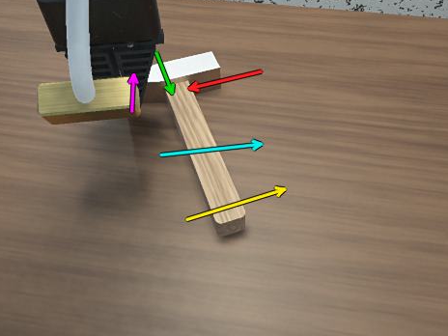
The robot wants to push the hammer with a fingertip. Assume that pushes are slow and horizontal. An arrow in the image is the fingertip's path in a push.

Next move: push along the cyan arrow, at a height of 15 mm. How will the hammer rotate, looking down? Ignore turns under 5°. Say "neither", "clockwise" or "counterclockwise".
counterclockwise
